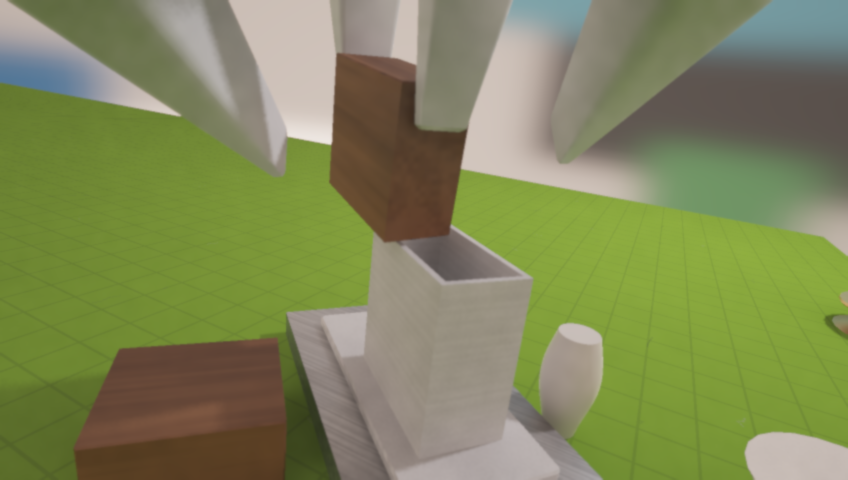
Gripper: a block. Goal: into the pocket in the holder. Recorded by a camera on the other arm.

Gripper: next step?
Swing the block's rear end 8° away from the camera, pivoting on its leading end. Twist it 6° clockwise, as seen from its rear end. Move the block 21.0 mm right and 20.3 mm towards the camera. Then push it straight in.
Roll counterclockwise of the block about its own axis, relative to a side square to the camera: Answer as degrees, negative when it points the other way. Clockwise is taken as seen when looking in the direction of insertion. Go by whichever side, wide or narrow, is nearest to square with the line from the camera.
27
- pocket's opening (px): [444, 246]
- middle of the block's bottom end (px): [384, 208]
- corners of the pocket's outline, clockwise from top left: [381, 223], [443, 222], [523, 276], [445, 281]
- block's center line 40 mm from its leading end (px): [397, 89]
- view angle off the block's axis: 67°
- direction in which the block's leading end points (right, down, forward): [-0.14, 0.89, 0.44]
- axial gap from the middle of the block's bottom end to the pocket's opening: 5.1 mm
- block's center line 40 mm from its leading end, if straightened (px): [394, 87]
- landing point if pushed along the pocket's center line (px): [383, 222]
